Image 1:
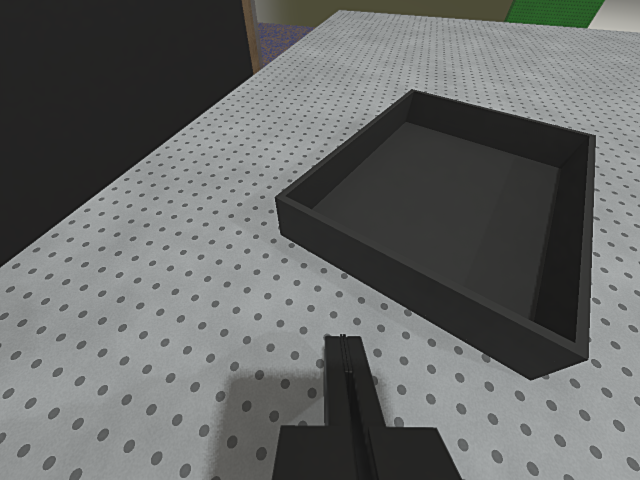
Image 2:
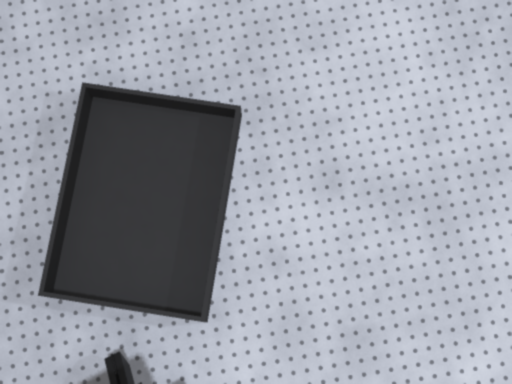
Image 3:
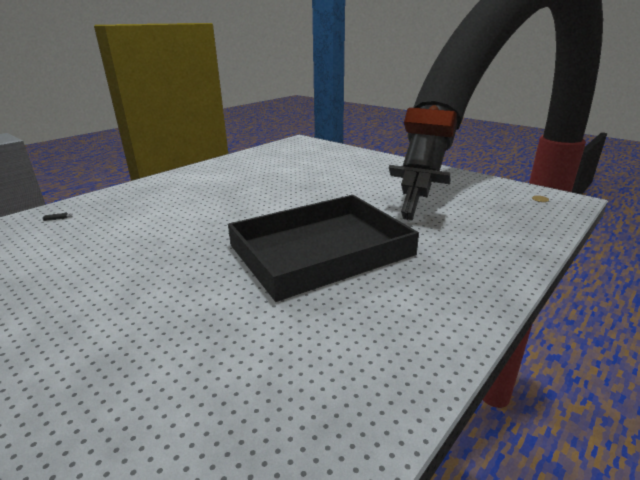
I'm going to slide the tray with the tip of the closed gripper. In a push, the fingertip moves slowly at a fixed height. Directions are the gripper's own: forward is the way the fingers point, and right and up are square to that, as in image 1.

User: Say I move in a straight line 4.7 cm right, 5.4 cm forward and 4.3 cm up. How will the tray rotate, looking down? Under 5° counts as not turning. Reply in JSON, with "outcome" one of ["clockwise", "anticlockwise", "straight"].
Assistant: {"outcome": "straight"}

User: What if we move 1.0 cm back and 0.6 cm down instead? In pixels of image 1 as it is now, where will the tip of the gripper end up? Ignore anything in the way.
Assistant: (343, 390)

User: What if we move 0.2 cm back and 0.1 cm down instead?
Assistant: (342, 364)

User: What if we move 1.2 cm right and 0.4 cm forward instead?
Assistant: (370, 352)
